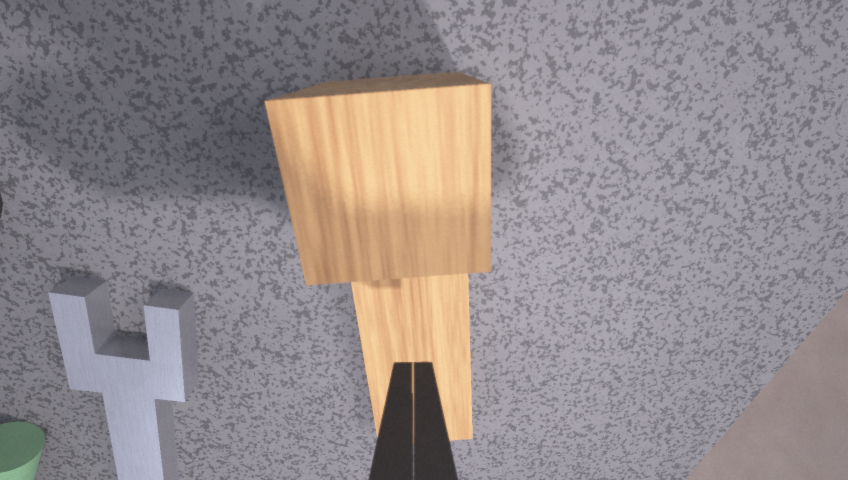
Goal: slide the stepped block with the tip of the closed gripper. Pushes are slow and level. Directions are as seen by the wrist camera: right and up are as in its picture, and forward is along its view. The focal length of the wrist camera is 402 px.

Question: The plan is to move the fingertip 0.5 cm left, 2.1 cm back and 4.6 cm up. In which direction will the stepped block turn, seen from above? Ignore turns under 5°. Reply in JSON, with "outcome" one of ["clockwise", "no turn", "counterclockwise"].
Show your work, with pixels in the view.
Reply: The push goes from (413, 374) to (393, 229).
In the view, it goes mostly up.
The center of mass is at (404, 240). Projected to the push's height, it's at (402, 285).
The push's line passes through the center of mass.
Pushing up, through the center of mass, slides it with almost no turn.
Answer: {"outcome": "no turn"}

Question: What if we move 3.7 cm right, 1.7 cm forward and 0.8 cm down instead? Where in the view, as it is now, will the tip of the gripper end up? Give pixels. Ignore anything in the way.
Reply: (515, 380)

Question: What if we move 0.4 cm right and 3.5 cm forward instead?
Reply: (426, 345)

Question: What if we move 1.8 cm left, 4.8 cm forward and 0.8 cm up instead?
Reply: (373, 318)

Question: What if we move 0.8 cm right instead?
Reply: (438, 374)
